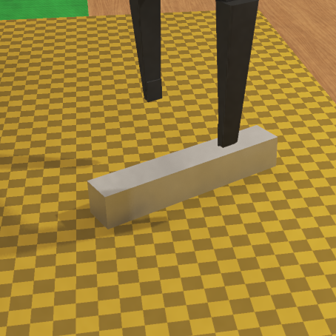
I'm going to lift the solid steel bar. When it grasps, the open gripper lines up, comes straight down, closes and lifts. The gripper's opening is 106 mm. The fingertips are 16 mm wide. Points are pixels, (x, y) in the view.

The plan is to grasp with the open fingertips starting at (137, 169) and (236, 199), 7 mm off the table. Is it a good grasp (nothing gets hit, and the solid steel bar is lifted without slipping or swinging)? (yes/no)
no
